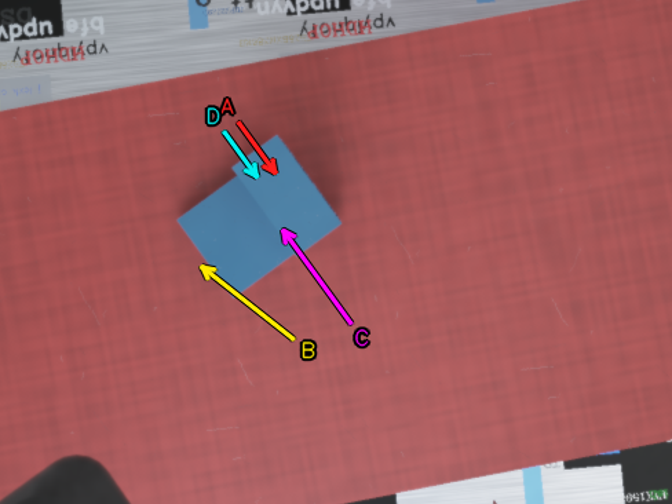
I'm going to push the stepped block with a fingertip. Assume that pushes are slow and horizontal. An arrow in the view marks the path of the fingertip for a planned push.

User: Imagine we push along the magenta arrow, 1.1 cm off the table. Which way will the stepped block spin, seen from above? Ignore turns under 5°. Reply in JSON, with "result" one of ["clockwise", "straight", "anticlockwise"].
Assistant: {"result": "clockwise"}
